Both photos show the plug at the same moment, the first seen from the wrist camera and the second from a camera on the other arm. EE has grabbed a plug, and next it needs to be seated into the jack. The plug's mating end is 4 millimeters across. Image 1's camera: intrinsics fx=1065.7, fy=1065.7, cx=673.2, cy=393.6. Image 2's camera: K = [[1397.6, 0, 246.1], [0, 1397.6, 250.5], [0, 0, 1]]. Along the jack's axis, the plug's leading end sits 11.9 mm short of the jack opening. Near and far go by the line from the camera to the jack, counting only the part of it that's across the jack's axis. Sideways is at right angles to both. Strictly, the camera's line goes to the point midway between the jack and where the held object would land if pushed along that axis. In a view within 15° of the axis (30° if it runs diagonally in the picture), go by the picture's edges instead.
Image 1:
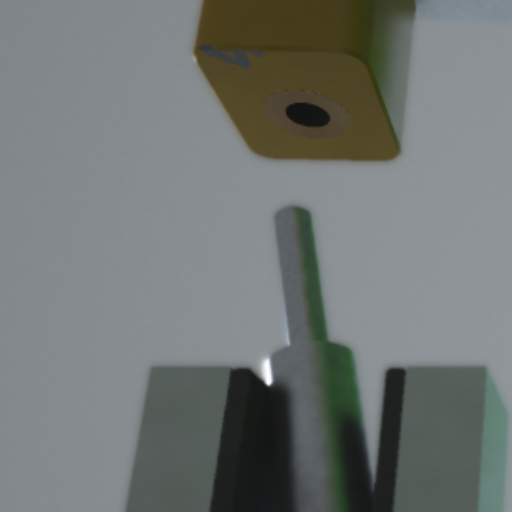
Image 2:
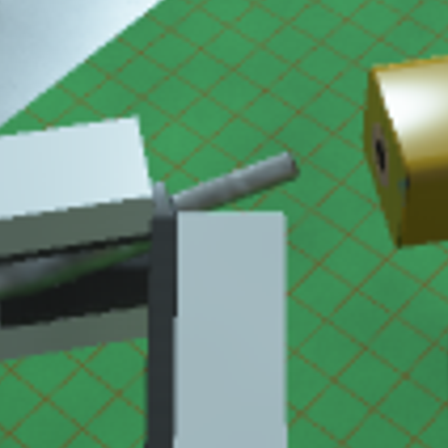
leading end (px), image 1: [292, 212]
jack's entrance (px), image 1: [308, 114]
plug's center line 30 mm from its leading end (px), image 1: [325, 472]
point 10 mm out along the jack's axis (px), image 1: [297, 195]
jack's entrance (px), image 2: [381, 154]
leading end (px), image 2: [296, 163]
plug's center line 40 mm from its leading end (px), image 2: [24, 265]
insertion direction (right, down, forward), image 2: [0.98, -0.16, 0.11]
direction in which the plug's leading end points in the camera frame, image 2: [0.94, -0.35, -0.05]
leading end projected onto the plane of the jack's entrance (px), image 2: [380, 151]
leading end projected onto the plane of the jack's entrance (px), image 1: [305, 116]
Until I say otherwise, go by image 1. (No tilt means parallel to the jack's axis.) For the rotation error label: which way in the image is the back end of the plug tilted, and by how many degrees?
Right, 11.6°
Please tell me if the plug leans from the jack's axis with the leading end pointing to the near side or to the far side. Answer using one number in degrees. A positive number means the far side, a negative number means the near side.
8.8
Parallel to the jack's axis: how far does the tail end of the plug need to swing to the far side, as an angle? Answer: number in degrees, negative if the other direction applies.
8.8
